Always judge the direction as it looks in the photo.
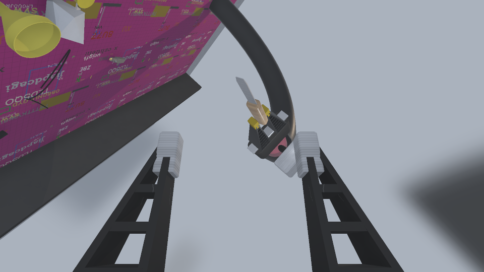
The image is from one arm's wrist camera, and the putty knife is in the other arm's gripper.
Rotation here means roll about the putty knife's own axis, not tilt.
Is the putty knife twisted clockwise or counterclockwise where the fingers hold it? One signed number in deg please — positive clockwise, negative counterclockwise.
-20
